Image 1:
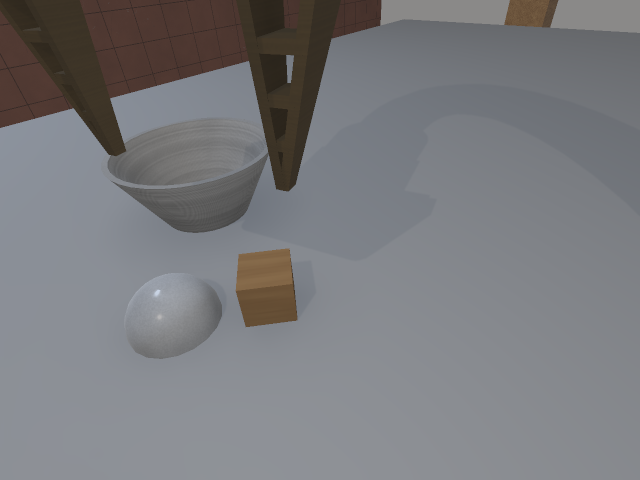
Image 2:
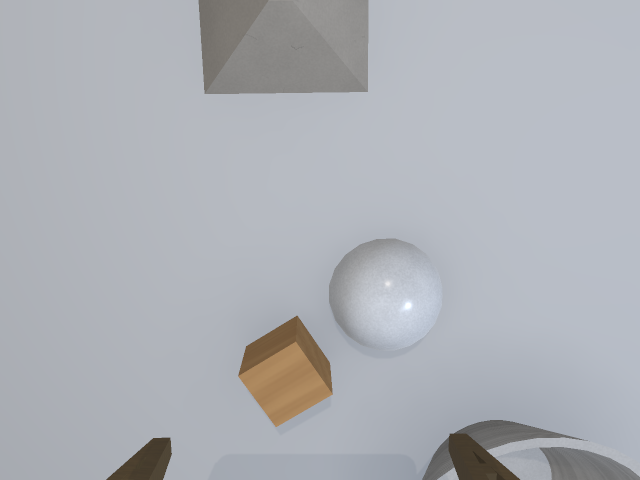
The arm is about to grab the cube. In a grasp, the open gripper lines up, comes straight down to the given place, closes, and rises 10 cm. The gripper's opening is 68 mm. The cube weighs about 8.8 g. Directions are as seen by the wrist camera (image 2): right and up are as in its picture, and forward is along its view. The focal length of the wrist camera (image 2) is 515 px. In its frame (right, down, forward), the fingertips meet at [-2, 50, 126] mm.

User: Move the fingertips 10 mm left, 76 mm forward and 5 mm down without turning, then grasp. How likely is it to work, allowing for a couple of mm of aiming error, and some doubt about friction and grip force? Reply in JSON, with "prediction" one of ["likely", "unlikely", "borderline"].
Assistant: {"prediction": "borderline"}

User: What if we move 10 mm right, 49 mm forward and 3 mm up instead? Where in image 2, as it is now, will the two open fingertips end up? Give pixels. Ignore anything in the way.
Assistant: [242, 379] and [442, 377]
